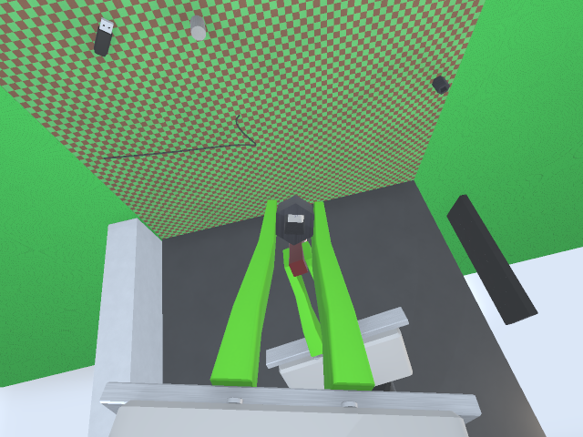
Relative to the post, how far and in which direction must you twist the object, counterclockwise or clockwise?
Twist it 24° counterclockwise.

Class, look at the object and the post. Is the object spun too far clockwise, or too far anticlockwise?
clockwise

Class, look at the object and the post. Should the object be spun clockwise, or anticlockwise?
anticlockwise

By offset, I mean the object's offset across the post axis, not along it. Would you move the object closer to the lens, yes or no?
No

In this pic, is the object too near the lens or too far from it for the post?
Too near

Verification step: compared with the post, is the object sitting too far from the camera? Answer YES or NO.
NO
